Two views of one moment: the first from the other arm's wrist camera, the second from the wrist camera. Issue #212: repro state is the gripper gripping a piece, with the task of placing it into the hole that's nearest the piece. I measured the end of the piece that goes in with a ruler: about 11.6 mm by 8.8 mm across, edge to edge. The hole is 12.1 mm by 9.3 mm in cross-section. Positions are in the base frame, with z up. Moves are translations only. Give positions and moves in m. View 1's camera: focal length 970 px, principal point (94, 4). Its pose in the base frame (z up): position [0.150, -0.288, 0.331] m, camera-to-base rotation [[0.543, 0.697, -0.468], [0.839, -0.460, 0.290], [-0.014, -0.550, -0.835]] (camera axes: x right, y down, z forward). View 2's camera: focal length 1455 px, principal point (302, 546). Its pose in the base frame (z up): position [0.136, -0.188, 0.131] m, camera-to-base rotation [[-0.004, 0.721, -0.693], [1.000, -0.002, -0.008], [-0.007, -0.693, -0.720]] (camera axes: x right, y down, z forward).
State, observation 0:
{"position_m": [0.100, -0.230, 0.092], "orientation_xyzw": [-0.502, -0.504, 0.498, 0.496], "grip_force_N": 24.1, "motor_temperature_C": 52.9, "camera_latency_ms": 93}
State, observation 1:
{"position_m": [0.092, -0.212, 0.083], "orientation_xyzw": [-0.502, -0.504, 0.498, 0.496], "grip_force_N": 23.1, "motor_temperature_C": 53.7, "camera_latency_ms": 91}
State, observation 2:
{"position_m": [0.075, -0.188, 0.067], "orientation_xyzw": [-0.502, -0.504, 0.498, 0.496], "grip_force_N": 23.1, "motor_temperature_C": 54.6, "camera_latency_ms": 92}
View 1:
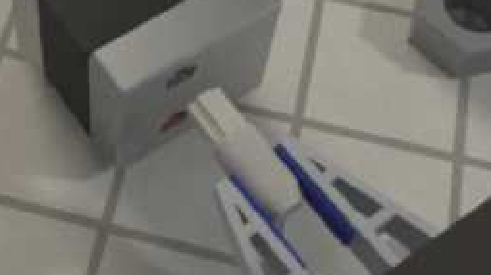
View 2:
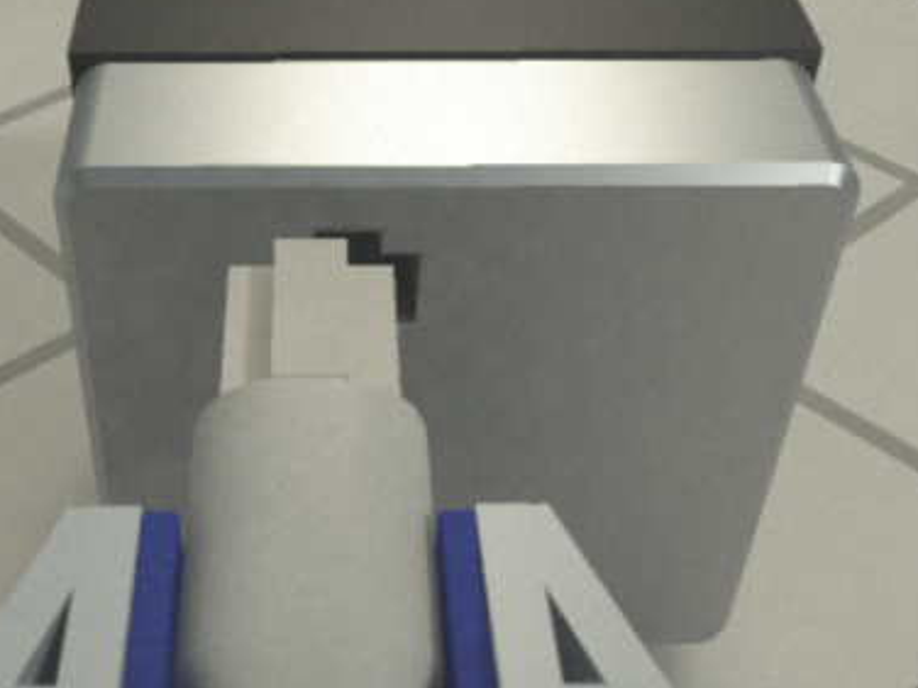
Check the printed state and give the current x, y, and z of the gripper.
[0.075, -0.188, 0.067]
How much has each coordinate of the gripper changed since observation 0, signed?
[-0.025, 0.042, -0.025]
